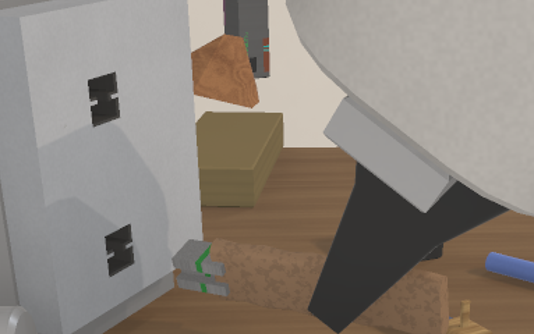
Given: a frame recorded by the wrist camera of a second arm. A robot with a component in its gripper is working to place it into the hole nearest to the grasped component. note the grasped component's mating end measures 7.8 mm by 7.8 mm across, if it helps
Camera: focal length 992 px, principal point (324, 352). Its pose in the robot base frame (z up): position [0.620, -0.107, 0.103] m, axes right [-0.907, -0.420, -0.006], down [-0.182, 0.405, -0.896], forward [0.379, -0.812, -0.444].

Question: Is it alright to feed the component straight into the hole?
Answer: Not yet. Roll the component 14.3° clockwise, as seen from its back end. Then guide it straight in.
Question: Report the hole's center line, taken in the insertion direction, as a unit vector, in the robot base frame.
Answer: [1.00, 0.00, 0.00]
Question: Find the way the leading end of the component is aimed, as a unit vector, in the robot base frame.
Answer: [1.00, 0.01, 0.00]
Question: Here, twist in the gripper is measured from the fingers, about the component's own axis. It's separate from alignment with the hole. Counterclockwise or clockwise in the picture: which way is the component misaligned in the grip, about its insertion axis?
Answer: counterclockwise
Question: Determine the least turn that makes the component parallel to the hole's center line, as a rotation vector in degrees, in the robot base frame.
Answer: [0, 0, -1]
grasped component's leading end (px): (183, 263)
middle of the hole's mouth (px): (120, 250)
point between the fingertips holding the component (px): (339, 305)
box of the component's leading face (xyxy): [171, 240, 195, 285]
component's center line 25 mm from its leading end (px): (284, 280)
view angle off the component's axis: 59.4°
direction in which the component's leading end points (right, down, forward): [-0.91, -0.18, 0.37]
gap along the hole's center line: 17 mm
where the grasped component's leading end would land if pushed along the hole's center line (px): (120, 252)
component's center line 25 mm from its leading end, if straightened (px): (284, 280)
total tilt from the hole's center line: 0.6°
